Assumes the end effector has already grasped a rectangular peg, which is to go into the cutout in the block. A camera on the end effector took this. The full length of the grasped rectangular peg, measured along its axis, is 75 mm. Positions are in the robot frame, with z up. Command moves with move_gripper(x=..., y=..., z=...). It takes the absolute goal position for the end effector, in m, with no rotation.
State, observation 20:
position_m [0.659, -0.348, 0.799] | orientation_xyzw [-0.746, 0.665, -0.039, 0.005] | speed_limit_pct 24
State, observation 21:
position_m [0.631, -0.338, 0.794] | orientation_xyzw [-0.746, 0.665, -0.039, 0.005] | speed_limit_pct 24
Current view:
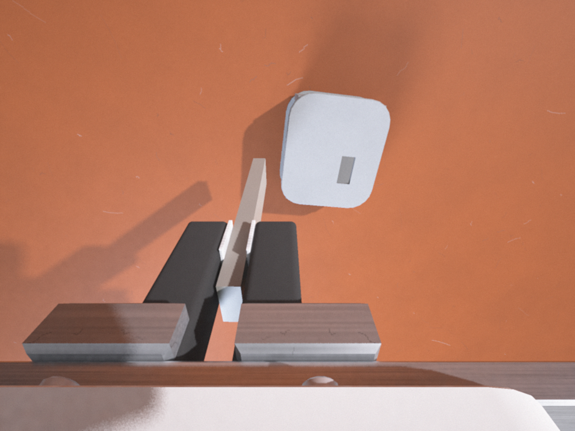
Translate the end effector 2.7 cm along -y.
move_gripper(x=0.631, y=-0.365, z=0.794)
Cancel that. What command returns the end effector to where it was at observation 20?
move_gripper(x=0.659, y=-0.348, z=0.799)
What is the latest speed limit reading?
24%
